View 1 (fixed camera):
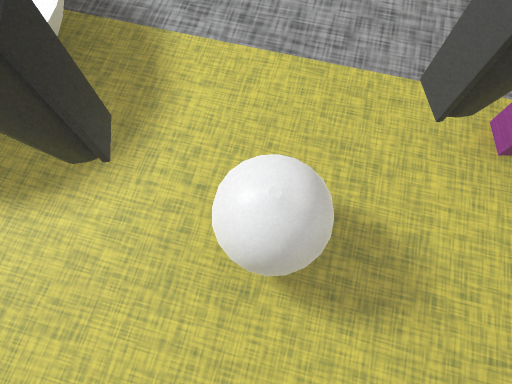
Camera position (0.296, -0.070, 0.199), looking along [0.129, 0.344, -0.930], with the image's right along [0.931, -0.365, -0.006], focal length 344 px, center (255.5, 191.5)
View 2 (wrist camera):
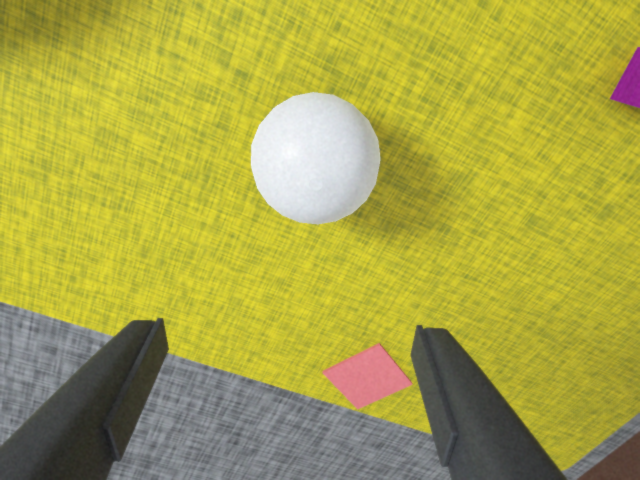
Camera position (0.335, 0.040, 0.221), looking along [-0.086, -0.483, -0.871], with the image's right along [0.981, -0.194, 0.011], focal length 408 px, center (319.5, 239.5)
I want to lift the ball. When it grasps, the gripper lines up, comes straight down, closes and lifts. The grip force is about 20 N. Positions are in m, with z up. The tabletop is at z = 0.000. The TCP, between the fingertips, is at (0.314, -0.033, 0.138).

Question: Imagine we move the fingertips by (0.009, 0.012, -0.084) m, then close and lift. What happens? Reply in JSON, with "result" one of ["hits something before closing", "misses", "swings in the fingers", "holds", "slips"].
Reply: {"result": "slips"}

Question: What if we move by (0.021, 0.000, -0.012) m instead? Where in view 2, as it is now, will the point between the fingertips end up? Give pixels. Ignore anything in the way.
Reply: (365, 297)

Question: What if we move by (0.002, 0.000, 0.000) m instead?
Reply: (299, 335)

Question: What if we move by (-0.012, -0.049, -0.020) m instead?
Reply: (291, 401)

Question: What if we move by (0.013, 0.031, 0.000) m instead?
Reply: (313, 226)
